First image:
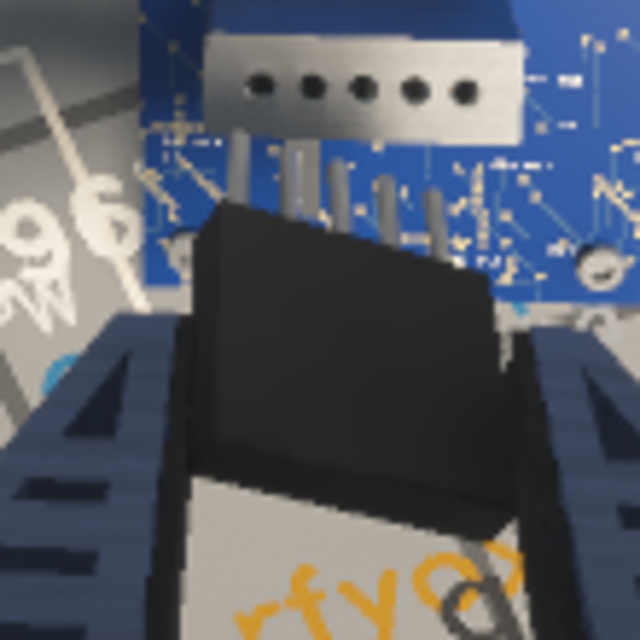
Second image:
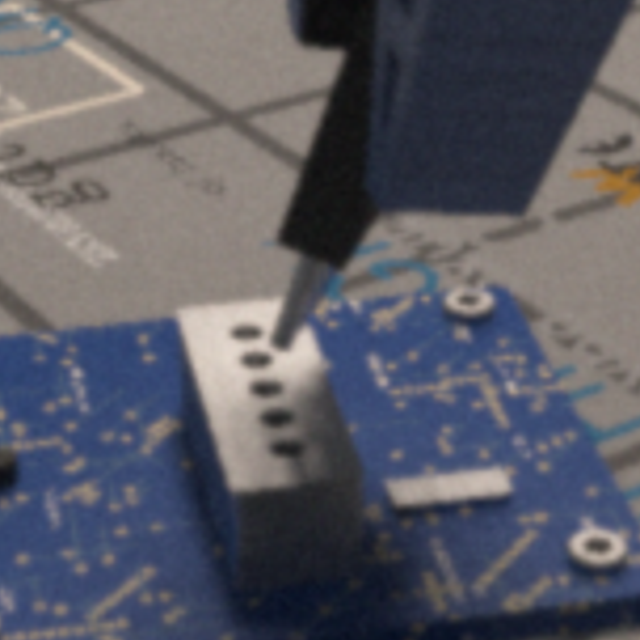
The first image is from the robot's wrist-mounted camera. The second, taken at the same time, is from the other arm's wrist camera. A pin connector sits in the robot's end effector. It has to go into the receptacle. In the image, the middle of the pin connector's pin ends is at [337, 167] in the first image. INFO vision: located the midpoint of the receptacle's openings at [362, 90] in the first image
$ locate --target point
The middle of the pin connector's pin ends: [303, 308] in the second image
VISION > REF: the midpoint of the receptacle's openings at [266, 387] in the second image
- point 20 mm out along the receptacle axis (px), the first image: [372, 209]
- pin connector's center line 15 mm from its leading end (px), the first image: [347, 315]
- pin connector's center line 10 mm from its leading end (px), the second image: [342, 204]
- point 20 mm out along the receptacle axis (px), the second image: [262, 182]
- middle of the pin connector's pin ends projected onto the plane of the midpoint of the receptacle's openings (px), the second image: [304, 400]
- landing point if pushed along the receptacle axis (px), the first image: [334, 115]

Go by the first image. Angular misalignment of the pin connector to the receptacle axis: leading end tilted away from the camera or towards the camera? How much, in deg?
20.7° towards

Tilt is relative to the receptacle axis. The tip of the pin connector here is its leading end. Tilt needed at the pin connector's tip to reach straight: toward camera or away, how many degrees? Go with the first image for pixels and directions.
Away, 20.7°

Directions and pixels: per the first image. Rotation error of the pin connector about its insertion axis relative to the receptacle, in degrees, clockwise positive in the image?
+23.9

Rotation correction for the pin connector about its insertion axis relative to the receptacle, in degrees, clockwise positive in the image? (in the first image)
-23.9

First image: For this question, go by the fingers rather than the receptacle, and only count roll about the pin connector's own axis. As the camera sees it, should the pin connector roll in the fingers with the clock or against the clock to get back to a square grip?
against the clock

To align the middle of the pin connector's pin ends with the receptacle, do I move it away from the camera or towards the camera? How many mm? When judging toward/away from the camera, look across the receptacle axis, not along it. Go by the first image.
2.7 mm towards

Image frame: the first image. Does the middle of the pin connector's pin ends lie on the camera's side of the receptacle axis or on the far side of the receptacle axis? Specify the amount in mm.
2.7 mm to the far side

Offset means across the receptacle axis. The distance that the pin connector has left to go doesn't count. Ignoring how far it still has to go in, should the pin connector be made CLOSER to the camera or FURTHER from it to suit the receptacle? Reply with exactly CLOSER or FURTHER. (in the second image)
FURTHER

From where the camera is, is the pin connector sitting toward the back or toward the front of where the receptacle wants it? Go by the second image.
front
